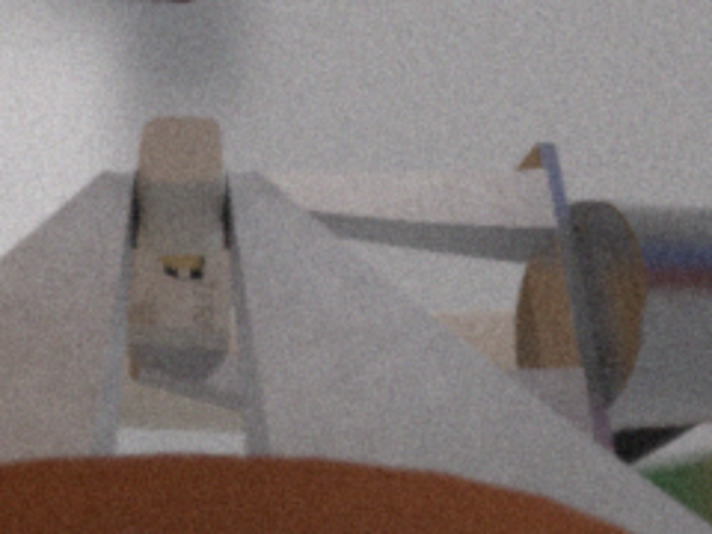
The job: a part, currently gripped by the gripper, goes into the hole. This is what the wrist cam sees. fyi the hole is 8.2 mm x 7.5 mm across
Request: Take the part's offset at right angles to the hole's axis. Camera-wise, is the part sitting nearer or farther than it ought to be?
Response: nearer
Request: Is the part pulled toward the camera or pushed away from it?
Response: pulled
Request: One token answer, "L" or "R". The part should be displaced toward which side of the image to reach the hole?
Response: R
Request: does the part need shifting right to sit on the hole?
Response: yes
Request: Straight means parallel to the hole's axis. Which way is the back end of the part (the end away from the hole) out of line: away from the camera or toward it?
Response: Toward it
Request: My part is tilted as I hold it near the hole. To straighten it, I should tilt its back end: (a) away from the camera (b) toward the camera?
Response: a
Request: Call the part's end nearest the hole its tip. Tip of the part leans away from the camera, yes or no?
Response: Yes
